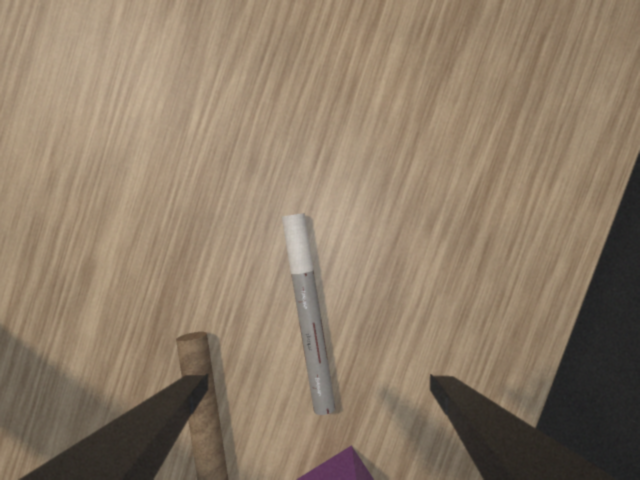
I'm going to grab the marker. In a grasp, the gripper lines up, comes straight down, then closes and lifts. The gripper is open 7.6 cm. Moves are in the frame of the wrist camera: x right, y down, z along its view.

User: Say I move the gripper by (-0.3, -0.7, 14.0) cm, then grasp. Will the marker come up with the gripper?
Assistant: No

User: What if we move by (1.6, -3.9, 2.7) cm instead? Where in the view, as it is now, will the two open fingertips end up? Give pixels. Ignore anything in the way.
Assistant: (265, 264) and (451, 264)

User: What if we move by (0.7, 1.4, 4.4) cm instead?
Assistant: (251, 379) and (419, 380)

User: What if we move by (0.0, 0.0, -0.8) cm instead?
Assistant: (202, 389) and (435, 390)

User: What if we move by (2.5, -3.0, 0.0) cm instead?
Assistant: (280, 293) and (501, 294)

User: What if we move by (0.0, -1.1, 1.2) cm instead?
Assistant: (217, 341) and (420, 341)

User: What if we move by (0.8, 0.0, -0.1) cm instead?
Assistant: (229, 382) and (452, 383)

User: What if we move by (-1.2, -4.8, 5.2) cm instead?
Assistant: (213, 240) and (375, 240)

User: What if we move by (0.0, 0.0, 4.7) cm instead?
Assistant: (236, 346) and (402, 346)
